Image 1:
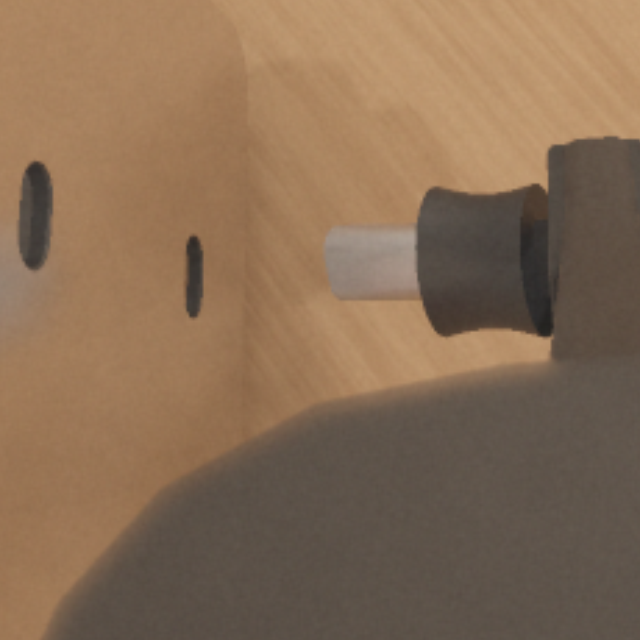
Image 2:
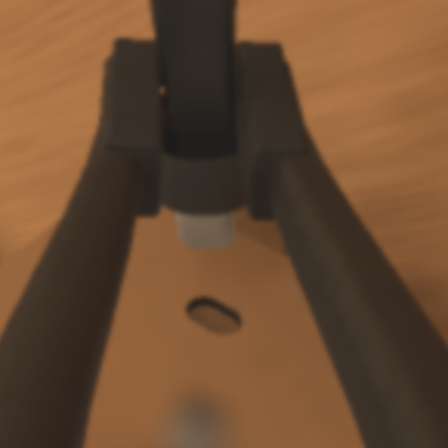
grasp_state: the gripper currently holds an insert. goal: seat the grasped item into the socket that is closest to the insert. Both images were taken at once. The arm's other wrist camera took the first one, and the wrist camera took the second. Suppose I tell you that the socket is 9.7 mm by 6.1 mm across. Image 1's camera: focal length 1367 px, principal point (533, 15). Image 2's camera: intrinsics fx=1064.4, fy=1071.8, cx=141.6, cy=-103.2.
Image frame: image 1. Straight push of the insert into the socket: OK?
Not yet. Tilt the insert's rear end 3° toward the top of the picture and 14° to the far side, pivoting on its tip. Twist it 32° clockwise, as seen from its rear end. Shift the insert 0.0005 m toward the bottom of the picture and 0.0030 m to the far side. Then slide it straight in.
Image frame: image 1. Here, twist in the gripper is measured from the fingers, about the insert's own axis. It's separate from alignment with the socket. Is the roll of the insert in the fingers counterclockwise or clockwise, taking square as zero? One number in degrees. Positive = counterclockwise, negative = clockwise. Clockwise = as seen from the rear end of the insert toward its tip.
-4
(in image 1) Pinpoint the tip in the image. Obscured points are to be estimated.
(337, 263)
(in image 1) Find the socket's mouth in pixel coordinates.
(193, 276)
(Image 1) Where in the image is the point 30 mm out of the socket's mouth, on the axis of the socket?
(432, 261)
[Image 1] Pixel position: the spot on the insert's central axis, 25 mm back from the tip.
(532, 260)
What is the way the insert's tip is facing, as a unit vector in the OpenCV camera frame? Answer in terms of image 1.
[-0.94, 0.07, 0.33]
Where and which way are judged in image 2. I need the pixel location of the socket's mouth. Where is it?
(213, 315)
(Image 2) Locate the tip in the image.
(206, 234)
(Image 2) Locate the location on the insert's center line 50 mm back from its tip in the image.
(193, 2)
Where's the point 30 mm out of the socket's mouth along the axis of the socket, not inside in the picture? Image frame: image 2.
(220, 168)
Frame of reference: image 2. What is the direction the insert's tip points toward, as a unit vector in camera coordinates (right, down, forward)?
[0.07, 0.81, 0.58]
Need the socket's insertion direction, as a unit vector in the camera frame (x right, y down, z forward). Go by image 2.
[-0.01, 0.93, 0.38]
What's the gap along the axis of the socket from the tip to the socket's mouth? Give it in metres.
0.0189 m
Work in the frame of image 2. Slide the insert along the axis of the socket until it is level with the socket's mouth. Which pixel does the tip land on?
(203, 325)
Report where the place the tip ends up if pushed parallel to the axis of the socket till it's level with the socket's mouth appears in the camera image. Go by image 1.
(185, 272)
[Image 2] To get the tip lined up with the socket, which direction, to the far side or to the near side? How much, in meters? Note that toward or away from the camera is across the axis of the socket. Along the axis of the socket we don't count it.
far side, 0.0025 m
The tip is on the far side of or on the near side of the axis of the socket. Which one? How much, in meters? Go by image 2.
near side, 0.0025 m
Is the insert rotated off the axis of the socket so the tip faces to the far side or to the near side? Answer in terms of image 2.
far side
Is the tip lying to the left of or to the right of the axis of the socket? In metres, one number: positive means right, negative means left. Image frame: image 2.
-0.0017
